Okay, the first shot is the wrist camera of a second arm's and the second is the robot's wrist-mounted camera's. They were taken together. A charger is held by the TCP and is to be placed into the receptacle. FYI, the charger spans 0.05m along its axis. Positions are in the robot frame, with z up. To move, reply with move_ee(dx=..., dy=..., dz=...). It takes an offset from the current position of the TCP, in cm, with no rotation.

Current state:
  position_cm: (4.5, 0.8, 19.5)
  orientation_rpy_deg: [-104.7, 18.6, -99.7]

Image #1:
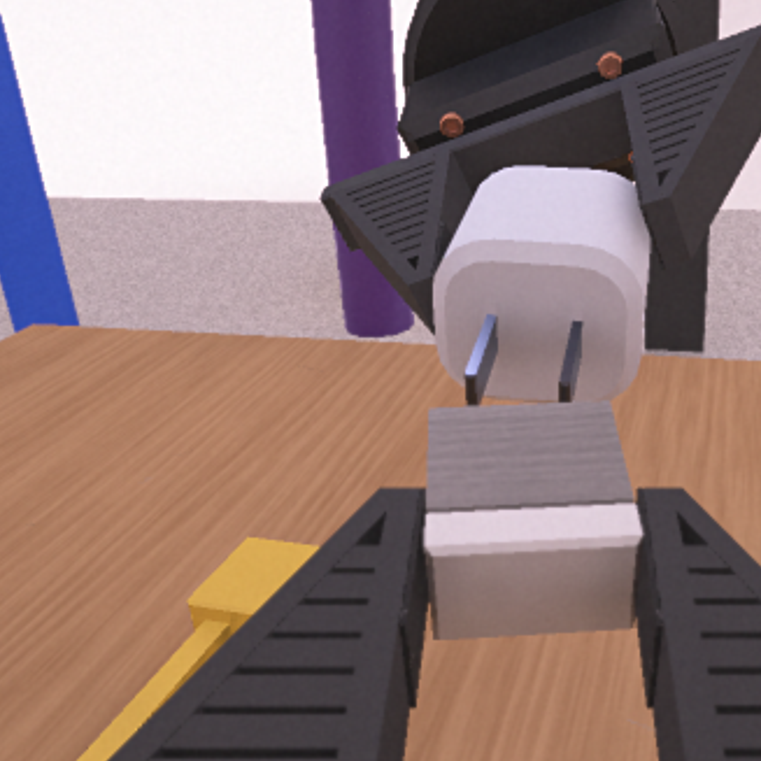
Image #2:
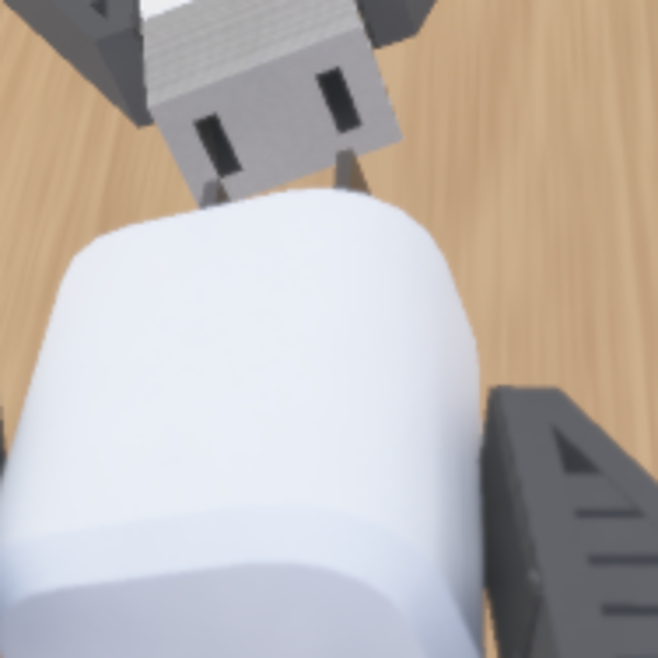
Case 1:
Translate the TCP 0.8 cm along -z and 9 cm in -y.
move_ee(dx=0.0, dy=-9.0, dz=-0.8)

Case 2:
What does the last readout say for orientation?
[-104.7, 18.6, -99.7]
